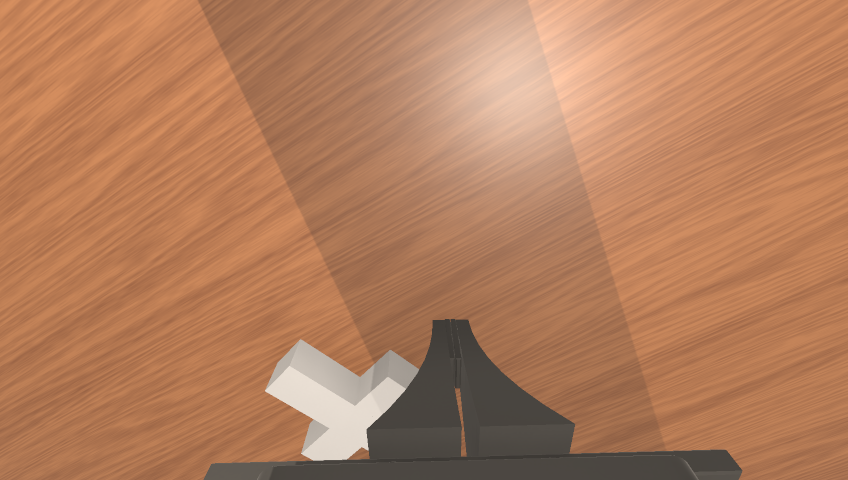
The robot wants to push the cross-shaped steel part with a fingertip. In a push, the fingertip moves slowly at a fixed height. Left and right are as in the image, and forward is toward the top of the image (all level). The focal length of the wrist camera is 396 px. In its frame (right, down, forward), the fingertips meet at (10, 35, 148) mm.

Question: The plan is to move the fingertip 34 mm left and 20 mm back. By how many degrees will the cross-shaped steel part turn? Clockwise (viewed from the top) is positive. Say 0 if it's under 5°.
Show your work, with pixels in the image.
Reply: The push goes from (449, 332) to (362, 375).
In the image, it goes mostly left.
The center of mass is at (360, 411).
The push's line passes above the center of mass.
Pushing left, above the center of mass, turns it counterclockwise.
Answer: -24
